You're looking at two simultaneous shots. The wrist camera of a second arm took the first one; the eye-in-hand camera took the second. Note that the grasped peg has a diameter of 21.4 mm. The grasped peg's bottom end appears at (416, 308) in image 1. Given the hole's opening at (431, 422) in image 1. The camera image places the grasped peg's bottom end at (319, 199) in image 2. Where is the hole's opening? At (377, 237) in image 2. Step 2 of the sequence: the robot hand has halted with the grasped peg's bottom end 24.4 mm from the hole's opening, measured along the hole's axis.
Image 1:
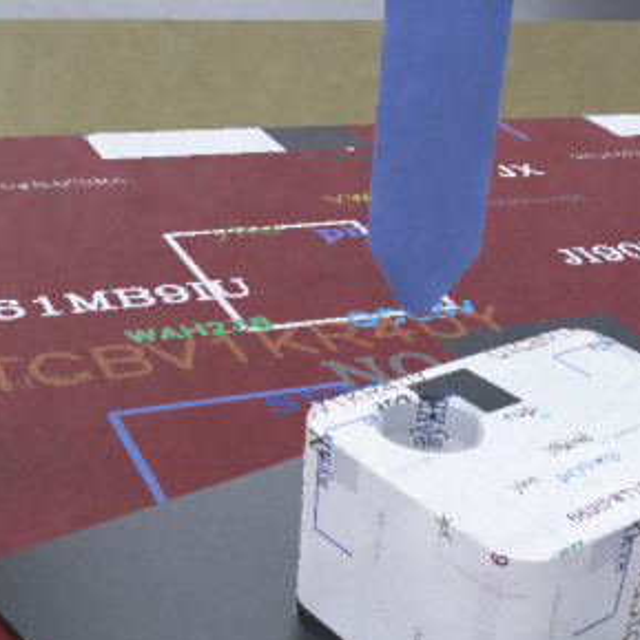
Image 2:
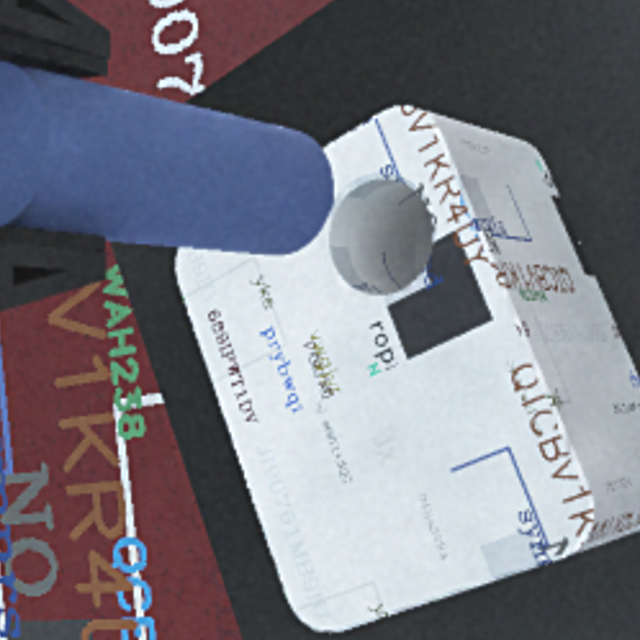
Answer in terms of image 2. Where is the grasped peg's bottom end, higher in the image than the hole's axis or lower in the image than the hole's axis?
Higher
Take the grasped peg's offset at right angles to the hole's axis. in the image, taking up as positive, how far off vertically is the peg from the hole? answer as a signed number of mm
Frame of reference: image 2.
+5.4 mm
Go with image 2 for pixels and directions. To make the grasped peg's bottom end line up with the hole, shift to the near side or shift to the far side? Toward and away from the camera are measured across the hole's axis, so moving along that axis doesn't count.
Far side
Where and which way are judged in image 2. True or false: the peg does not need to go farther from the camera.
False
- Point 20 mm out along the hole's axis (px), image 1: (442, 332)
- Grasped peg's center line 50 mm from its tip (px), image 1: (445, 34)
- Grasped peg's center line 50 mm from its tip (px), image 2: (137, 169)
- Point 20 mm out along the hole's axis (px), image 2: (322, 230)
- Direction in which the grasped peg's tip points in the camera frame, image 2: [0.63, 0.01, 0.78]
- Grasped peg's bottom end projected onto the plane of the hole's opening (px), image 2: (386, 209)
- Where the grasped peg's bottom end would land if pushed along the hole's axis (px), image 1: (404, 419)
